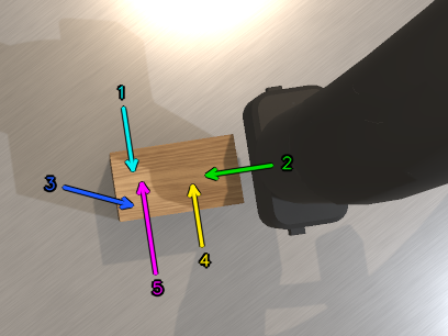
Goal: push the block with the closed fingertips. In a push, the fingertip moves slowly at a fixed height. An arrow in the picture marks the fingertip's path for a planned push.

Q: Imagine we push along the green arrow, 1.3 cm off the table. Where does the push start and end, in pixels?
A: From [271, 165] to [207, 175]

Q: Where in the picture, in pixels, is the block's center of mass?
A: [172, 179]

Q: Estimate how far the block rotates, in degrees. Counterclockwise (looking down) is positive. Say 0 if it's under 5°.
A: 0
